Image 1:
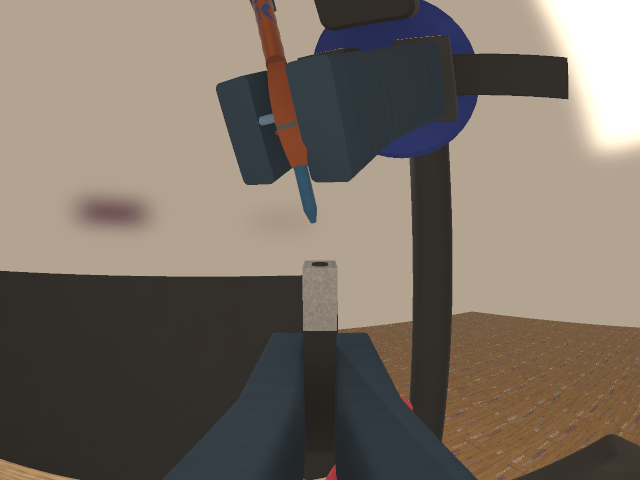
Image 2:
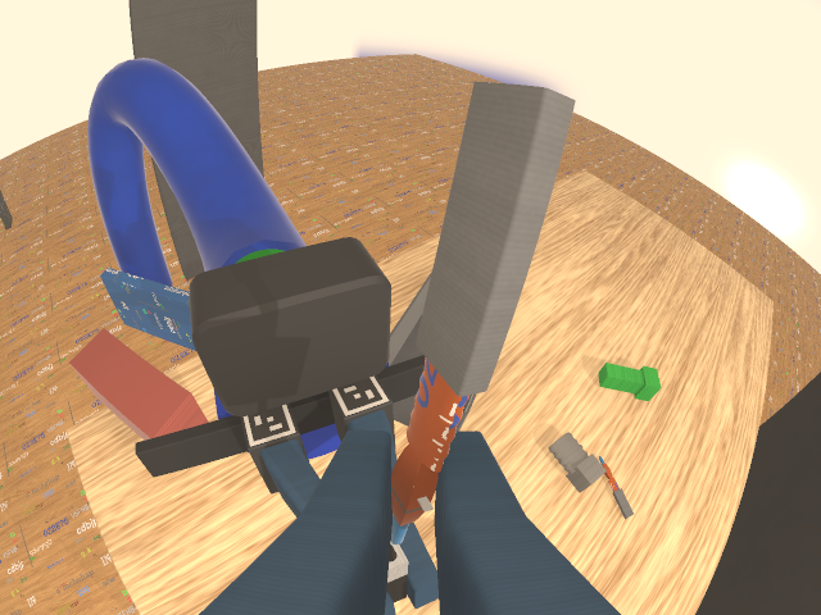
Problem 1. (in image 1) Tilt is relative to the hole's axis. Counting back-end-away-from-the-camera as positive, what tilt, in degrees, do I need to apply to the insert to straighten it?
4 degrees
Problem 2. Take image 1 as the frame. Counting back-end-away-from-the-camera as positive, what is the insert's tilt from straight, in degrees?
-4 degrees
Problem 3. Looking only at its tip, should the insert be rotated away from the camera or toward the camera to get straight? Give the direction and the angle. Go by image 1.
Toward the camera, 4°
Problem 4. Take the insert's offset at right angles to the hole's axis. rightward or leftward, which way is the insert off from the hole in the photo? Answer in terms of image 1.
leftward
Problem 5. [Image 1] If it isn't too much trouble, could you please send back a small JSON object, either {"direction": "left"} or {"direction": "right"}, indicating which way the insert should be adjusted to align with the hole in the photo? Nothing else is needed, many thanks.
{"direction": "right"}
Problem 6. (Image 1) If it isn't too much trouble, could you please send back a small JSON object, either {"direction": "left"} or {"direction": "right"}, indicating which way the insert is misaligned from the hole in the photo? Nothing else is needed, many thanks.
{"direction": "left"}
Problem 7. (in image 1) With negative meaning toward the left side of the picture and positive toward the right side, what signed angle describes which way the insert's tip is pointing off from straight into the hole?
+13°
